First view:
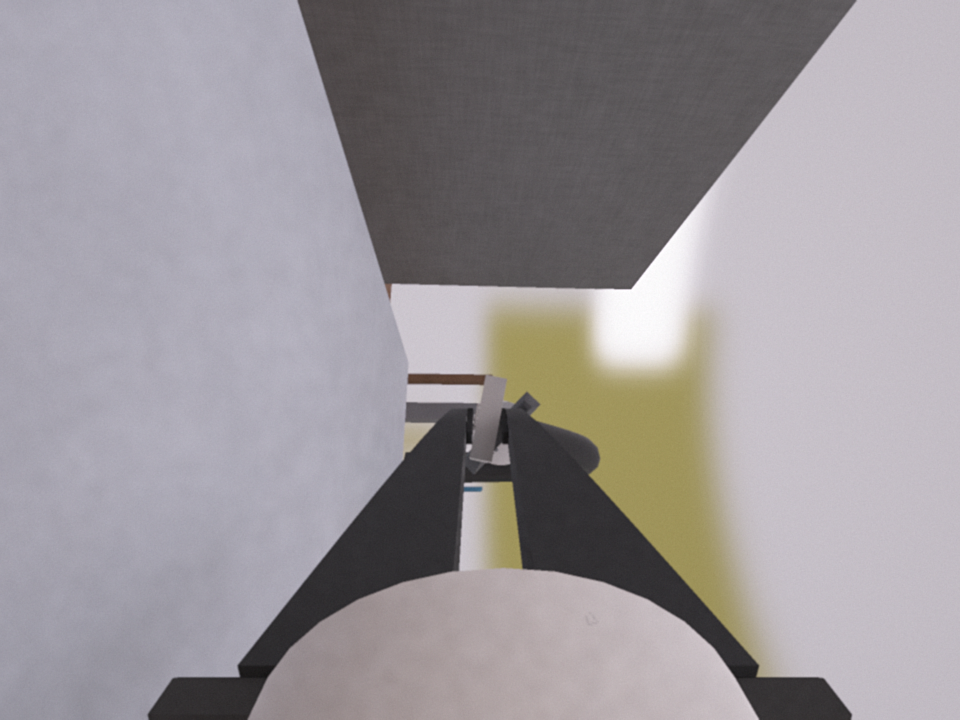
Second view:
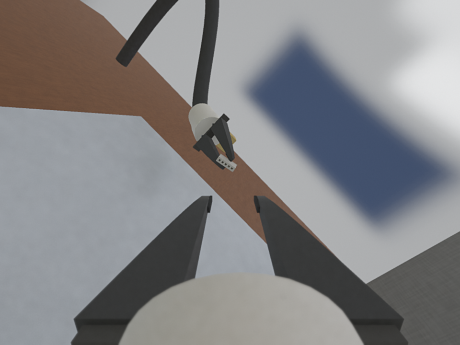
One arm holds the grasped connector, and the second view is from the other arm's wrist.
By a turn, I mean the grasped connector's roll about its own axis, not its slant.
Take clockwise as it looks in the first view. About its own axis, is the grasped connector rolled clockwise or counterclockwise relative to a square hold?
clockwise
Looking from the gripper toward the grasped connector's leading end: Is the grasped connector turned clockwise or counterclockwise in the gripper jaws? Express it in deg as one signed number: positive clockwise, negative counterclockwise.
+11
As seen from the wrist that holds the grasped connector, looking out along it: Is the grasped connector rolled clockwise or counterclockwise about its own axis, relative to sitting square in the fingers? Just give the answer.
clockwise
